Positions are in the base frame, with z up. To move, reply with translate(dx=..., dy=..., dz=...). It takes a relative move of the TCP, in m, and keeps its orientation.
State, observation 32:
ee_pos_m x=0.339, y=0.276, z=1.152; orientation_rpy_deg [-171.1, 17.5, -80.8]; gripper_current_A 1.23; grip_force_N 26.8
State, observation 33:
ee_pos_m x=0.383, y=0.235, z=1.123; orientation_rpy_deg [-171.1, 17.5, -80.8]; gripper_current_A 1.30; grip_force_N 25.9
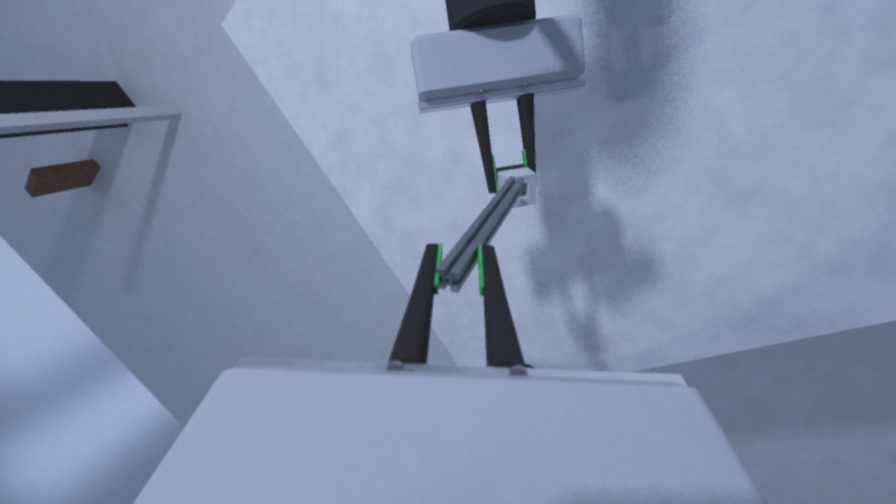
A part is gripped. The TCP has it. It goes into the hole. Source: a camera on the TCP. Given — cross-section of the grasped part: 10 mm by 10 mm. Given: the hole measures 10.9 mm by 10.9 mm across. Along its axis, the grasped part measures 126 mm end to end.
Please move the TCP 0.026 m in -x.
translate(dx=-0.026, dy=0.000, dz=0.000)

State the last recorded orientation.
[-171.1, 17.5, -80.8]
